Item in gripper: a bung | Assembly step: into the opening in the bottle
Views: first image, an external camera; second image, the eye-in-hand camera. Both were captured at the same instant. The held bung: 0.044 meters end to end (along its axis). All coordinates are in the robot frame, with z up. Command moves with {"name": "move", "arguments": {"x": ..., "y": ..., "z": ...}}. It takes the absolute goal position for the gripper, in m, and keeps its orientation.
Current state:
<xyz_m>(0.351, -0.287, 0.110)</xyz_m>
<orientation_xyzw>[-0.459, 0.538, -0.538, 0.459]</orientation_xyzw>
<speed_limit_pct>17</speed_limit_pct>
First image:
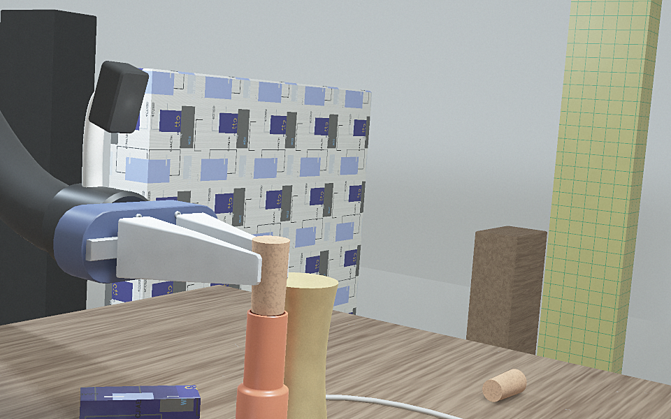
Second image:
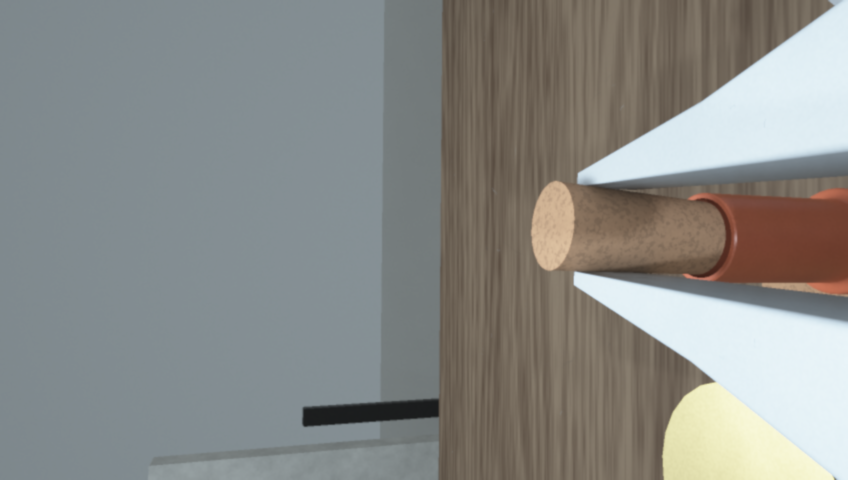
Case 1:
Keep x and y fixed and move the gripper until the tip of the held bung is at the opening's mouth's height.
{"name": "move", "arguments": {"x": 0.351, "y": -0.287, "z": 0.109}}
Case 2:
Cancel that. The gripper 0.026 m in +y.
{"name": "move", "arguments": {"x": 0.351, "y": -0.261, "z": 0.110}}
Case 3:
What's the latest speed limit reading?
17%
